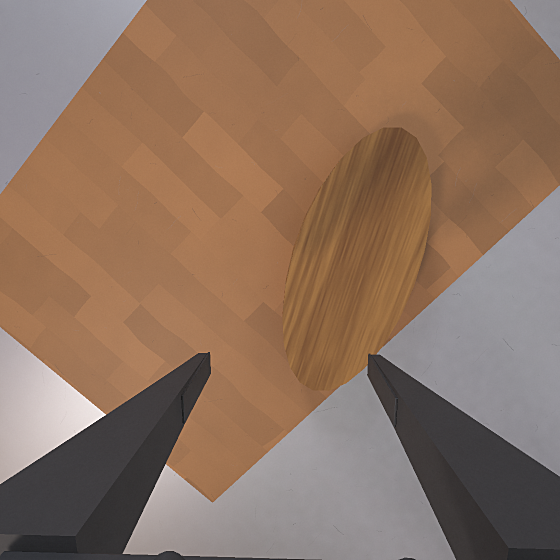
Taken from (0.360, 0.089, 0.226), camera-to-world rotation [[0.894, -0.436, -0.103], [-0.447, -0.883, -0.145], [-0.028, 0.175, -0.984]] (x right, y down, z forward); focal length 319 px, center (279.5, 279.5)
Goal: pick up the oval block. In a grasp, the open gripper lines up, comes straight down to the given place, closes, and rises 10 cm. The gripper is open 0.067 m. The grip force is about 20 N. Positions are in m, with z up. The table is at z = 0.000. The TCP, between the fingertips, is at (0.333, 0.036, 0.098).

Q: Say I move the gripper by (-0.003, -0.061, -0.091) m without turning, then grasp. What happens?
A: It slips out as the fingers close.

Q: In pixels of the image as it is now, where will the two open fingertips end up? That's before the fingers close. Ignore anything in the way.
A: (276, 381) and (367, 382)

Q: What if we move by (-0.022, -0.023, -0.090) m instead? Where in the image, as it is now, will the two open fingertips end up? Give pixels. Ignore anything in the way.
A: (229, 348) and (322, 349)

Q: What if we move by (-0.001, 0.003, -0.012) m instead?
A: (212, 347) and (357, 349)

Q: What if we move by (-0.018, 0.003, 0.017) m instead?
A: (155, 395) and (330, 398)

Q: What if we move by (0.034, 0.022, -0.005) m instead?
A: (259, 281) and (419, 282)
